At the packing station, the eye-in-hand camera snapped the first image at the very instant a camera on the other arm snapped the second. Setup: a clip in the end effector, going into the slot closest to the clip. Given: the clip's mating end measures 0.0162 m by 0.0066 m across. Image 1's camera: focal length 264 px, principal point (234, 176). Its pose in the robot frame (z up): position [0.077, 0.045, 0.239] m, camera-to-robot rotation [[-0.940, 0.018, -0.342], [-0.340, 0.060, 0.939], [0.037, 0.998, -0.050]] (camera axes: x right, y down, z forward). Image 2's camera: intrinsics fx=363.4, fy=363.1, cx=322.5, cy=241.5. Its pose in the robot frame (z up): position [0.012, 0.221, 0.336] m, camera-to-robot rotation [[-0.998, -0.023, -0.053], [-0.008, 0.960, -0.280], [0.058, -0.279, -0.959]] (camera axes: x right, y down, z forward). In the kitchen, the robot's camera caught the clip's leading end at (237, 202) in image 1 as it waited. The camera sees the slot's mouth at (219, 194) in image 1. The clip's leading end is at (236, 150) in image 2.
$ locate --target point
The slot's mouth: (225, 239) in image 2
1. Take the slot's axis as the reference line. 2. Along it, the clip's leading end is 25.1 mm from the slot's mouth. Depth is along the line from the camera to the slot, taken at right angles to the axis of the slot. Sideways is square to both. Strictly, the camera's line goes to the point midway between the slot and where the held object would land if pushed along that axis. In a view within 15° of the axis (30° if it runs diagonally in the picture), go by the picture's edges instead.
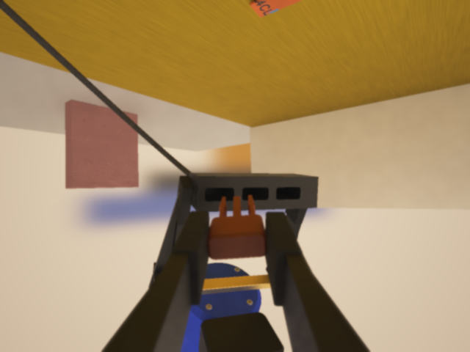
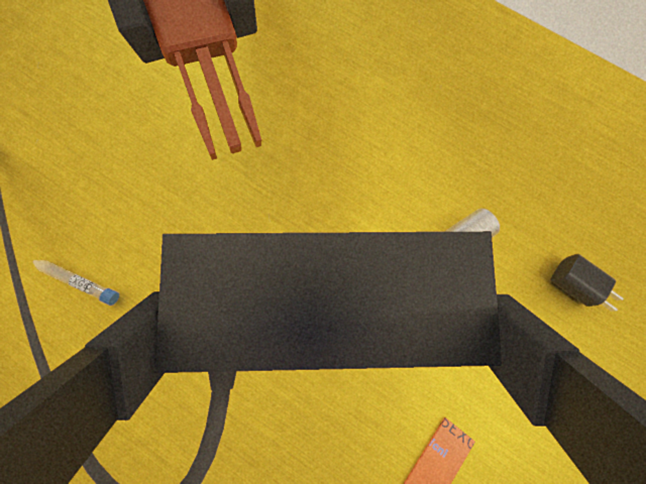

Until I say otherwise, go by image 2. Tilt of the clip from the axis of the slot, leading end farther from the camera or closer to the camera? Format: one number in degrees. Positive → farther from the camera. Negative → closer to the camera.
6
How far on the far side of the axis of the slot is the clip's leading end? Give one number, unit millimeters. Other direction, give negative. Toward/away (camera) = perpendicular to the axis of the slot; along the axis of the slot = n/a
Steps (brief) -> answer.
Image 2: leading end at (236, 150), slot at (225, 239)
Image 1: leading end at (237, 202), slot at (219, 194)
Let g be the gap along the axis, d the offset away from image 2's camera, and s the offset to the right in image 2
s ≈ 2.2 mm
In image 2 it looks 25.0 mm out along the axis: 0.99 g - 0.15 d = 25.0
In image 1 it looks -0.9 mm across the axis (down is positive): -0.76 d - 0.66 s = -0.9
Solving: g = 25.1 mm, d = -0.7 mm
So: -0.7
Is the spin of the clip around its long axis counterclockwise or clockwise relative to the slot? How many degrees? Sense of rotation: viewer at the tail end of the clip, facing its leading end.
8° counterclockwise
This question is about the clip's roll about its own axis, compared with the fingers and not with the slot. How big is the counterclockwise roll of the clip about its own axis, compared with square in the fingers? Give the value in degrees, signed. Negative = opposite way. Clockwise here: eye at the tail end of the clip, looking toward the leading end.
5
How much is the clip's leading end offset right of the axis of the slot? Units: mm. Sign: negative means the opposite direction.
2.2
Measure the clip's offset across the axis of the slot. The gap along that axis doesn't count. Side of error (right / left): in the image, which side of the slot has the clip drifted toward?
Right
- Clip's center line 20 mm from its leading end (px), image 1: (237, 218)
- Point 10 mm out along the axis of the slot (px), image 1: (224, 197)
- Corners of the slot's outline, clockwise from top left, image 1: (205, 187), (234, 187), (233, 200), (204, 201)
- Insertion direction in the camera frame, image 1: [-0.31, -0.08, 0.95]
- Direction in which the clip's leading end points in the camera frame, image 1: [0.01, -0.24, 0.97]
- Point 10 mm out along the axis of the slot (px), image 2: (226, 203)
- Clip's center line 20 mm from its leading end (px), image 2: (212, 80)
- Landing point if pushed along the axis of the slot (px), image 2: (234, 239)
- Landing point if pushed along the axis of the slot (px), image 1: (223, 194)
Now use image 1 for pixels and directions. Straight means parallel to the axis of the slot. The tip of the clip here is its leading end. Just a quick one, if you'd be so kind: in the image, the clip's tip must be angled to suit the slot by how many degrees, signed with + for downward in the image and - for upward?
+17°
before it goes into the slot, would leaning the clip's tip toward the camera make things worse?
no
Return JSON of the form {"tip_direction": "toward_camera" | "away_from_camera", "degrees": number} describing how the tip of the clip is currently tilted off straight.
{"tip_direction": "away_from_camera", "degrees": 12}
